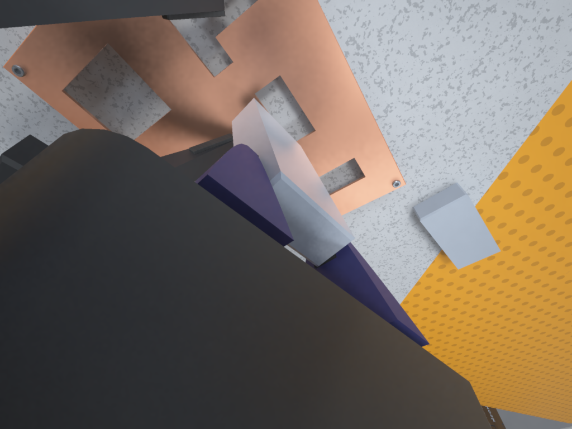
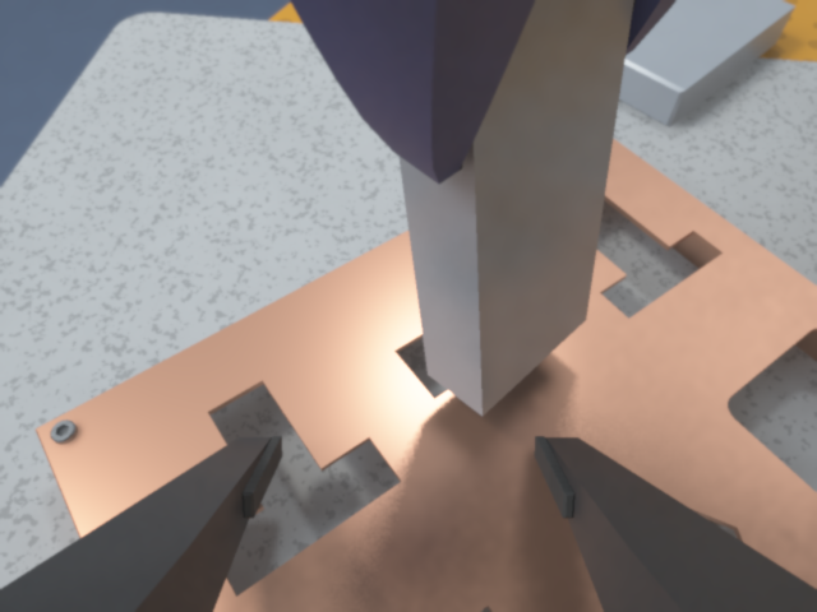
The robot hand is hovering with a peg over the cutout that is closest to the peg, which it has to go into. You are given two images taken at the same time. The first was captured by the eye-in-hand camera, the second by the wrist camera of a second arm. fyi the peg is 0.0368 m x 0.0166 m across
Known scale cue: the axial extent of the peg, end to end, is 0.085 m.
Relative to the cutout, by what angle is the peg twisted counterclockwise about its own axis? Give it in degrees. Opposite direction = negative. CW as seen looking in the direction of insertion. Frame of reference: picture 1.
8
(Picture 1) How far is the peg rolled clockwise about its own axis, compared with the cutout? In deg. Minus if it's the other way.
-8
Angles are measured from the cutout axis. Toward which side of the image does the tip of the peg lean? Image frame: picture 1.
Left
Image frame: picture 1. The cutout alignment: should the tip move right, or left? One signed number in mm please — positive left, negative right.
-10.7
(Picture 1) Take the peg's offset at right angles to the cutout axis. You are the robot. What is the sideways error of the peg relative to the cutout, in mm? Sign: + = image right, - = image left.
-10.7 mm
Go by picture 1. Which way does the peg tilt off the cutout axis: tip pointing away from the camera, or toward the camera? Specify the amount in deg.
Away, 6 degrees
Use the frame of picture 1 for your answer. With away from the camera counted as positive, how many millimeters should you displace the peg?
-6.7 mm
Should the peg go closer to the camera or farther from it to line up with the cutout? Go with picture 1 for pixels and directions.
Closer
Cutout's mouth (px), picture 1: (286,113)
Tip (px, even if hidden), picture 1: (267,133)
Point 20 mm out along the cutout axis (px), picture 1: (287,128)
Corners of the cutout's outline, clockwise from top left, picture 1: (254,94), (280,75), (315,130), (291,145)
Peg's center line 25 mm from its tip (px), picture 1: (274,151)
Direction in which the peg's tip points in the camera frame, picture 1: [-0.18, -0.56, 0.81]
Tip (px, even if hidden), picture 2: (508,350)
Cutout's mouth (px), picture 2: (471,337)
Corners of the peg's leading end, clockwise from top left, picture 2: (435,377), (531,296), (578,323), (482,412)
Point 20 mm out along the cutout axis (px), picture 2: (479,291)
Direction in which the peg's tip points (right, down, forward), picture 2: [0.10, 0.69, 0.72]
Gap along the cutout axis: 11.0 mm
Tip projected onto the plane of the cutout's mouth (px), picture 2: (502,373)
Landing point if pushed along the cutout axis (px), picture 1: (267,124)
